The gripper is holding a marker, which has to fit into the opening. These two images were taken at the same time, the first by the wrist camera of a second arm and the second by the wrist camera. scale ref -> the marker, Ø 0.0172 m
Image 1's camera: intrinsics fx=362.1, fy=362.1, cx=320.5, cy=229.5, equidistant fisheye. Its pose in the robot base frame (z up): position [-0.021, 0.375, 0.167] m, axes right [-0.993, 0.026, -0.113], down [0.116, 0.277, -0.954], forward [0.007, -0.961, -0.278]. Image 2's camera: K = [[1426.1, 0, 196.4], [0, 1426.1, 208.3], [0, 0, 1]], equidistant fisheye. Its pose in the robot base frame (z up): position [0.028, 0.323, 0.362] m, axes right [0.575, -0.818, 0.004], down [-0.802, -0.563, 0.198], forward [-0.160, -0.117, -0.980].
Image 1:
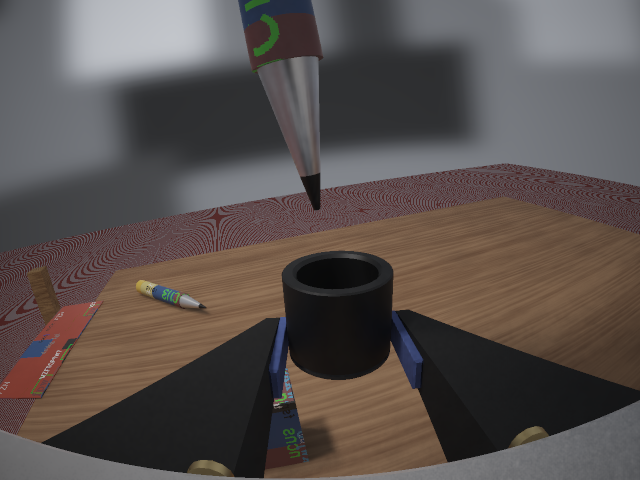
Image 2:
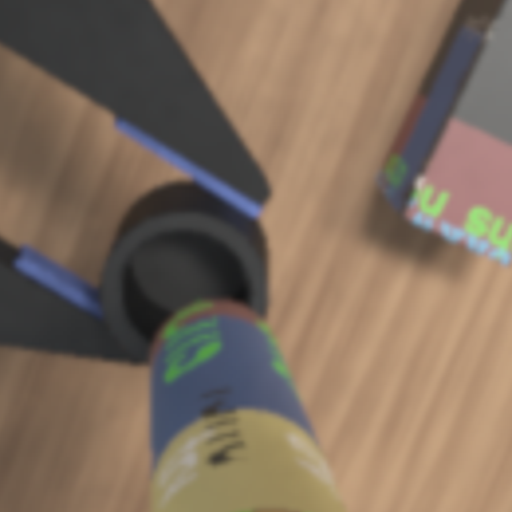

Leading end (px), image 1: (317, 209)
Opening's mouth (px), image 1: (337, 269)
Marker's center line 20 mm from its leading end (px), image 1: (301, 129)
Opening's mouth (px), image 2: (183, 295)
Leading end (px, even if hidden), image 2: (204, 311)
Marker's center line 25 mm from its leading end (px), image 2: (211, 345)
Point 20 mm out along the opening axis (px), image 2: (177, 334)
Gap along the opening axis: 16 mm
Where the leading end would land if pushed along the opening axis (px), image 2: (208, 281)
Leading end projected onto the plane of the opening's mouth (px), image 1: (320, 267)
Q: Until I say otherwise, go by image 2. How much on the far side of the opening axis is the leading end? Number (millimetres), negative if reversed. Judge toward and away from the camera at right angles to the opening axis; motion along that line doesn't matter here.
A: -3
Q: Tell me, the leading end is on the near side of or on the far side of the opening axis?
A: Near side
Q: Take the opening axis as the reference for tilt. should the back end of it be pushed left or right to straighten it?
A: left
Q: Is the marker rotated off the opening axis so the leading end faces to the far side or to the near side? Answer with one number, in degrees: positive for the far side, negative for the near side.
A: +8
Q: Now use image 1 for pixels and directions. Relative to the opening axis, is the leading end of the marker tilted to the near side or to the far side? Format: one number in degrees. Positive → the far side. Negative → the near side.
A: +1
